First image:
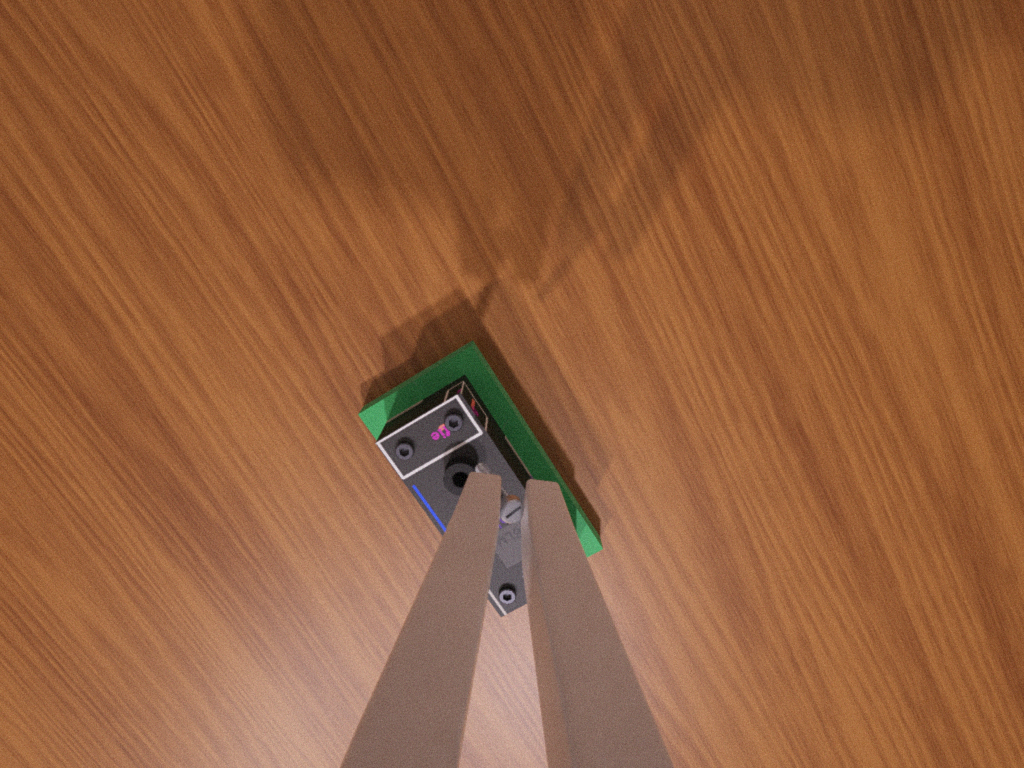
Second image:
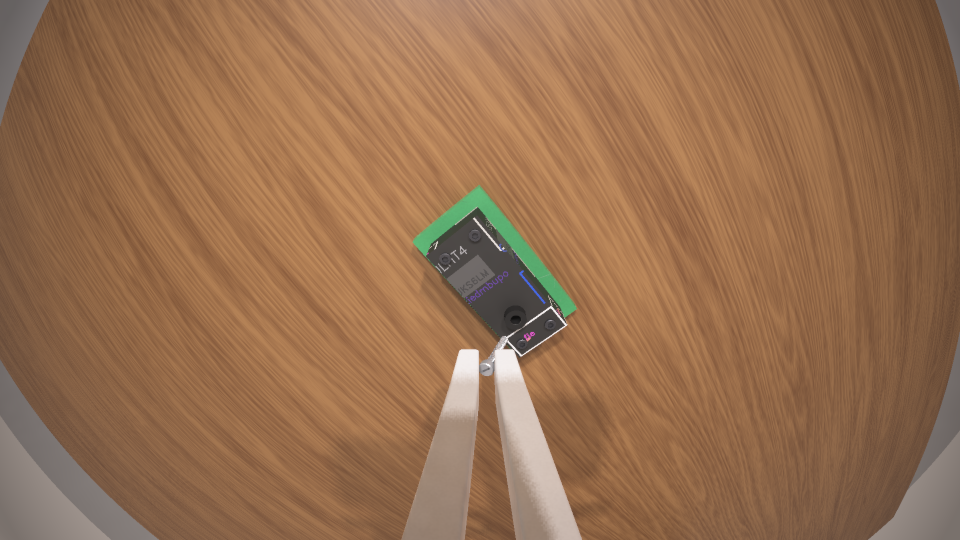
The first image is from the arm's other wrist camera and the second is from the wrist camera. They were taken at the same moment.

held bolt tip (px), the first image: [480, 467]
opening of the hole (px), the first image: [460, 479]
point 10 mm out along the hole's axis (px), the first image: [457, 497]
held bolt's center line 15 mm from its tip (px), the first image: [501, 495]
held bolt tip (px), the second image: [504, 339]
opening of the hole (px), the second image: [515, 320]
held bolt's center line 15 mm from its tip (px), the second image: [492, 358]
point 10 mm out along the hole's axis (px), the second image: [517, 332]
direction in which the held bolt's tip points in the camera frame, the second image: [0.35, -0.34, 0.87]
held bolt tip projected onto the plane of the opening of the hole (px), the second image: [504, 333]
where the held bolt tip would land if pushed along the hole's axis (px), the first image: [481, 460]

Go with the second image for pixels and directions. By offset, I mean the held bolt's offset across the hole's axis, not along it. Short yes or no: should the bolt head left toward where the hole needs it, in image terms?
No

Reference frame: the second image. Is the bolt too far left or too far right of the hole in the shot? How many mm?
Left, 5 mm

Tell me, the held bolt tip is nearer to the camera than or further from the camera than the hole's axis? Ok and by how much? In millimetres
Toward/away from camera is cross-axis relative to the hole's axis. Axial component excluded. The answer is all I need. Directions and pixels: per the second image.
5 mm further

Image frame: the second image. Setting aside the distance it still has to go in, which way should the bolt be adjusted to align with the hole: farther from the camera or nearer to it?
Nearer

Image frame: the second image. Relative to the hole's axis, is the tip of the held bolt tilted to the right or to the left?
right

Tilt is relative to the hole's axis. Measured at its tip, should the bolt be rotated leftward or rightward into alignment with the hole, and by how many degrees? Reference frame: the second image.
Leftward, 21°

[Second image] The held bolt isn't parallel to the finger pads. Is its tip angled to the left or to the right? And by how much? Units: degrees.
21 deg right
